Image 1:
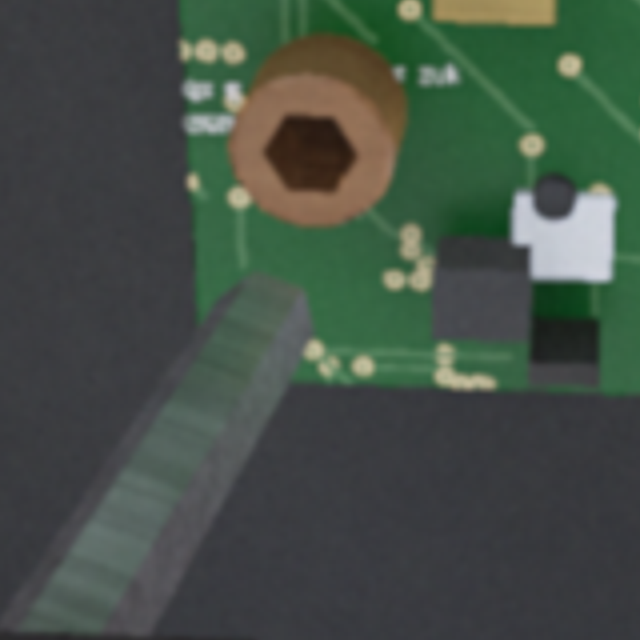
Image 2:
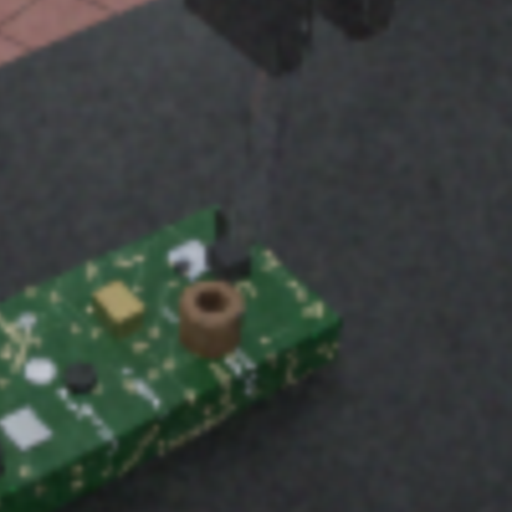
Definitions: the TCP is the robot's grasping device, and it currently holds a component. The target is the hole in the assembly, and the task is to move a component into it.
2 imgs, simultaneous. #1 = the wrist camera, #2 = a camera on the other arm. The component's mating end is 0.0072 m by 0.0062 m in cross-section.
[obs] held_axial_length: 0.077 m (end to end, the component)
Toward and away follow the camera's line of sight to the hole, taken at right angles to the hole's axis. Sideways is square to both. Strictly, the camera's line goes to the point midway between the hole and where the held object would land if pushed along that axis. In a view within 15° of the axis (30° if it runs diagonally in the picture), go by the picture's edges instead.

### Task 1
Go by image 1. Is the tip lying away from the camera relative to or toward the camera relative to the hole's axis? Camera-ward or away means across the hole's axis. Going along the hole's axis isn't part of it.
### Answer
away

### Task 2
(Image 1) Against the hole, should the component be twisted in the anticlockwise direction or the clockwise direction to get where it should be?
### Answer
anticlockwise

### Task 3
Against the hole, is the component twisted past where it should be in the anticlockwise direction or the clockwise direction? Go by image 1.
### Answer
clockwise

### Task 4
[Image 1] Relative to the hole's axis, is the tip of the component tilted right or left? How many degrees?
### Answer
right, 5.8 deg

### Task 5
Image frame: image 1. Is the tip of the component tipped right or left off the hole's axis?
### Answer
right
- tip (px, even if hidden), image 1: (268, 313)
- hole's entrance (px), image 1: (310, 154)
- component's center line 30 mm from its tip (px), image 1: (117, 560)
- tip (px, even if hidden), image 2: (244, 236)
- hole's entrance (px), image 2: (212, 301)
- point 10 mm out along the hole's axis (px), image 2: (215, 264)
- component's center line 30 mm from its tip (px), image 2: (268, 120)
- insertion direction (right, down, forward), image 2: [-0.05, 0.68, 0.73]
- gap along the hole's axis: 14.8 mm
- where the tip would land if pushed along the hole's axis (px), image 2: (238, 292)
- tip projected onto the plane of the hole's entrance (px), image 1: (302, 224)
